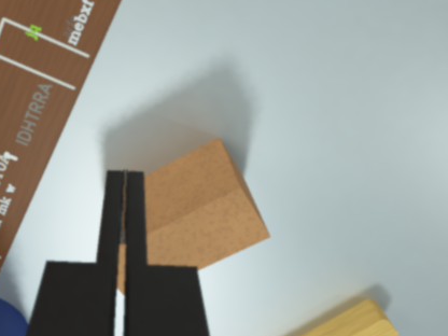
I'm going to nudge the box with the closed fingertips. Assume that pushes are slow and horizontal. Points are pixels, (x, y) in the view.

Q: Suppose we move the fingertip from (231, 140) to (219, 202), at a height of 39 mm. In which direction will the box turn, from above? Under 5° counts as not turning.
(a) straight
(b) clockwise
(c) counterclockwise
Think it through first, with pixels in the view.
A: In the view, it goes mostly down.
The center of mass is at (176, 215). Projected to the push's height, it's at (178, 223).
The push's line passes right of the center of mass.
Pushing down, right of the center of mass, turns it clockwise.
Answer: b
